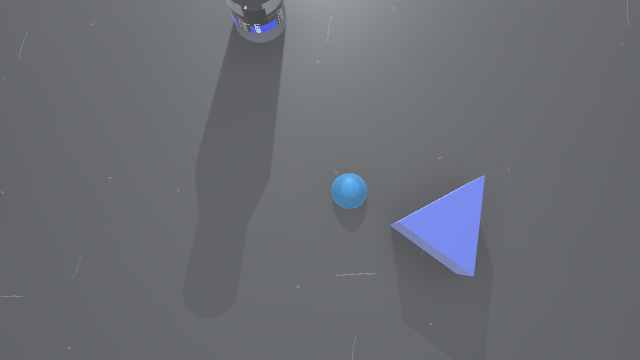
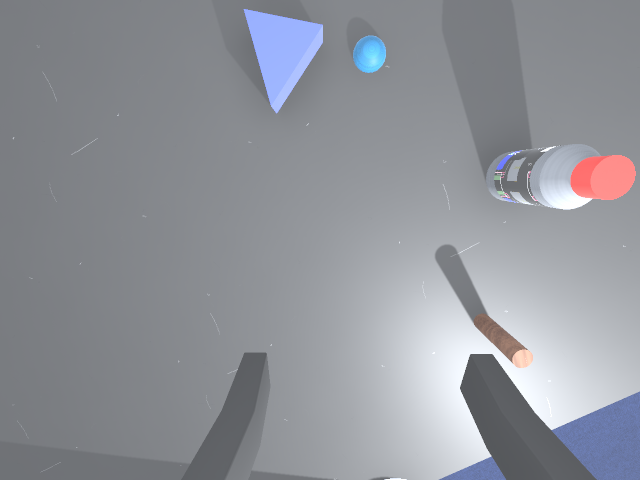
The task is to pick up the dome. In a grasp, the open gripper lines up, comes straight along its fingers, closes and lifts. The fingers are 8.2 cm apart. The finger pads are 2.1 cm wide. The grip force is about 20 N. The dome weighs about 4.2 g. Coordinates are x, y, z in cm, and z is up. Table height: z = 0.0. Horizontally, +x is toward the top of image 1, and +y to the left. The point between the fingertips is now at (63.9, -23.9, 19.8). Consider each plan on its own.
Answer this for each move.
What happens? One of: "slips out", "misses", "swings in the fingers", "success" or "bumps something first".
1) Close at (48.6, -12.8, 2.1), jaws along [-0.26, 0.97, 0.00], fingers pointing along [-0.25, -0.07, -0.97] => misses
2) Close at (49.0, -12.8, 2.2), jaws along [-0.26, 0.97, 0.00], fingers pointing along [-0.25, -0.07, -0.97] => misses
